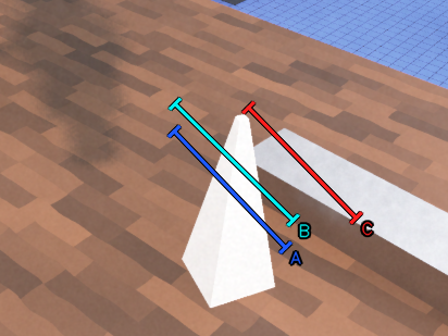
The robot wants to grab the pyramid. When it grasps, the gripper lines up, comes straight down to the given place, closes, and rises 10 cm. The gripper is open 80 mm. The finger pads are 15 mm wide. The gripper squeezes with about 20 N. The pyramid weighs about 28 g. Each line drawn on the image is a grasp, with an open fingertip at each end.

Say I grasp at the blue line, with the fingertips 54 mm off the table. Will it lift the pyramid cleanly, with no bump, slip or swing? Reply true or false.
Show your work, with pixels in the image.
Open fingertips: [174, 131] and [285, 247]
Way in: clear.
The fingers overlap it by 26 mm from their tips.
Width at the pads: 12 mm
Once gripped, the pads press on it about 10° from head-on.
Weight: about 28 g
Center of mass: [230, 237], 2 mm horizontally from the middle of where it's gripped
The pads can hold that.
Answer: true
